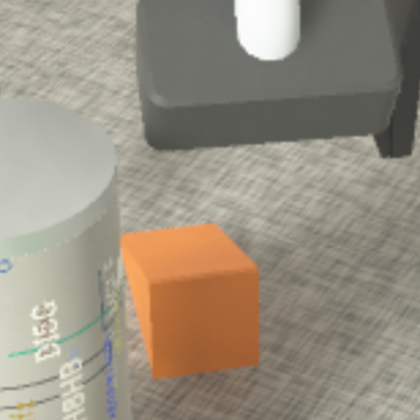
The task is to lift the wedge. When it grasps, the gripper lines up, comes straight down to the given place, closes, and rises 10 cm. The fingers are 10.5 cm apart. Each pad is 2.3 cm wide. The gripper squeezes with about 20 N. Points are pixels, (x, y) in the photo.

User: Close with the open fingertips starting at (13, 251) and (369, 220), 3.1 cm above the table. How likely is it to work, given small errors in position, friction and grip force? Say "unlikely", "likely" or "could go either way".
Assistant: unlikely
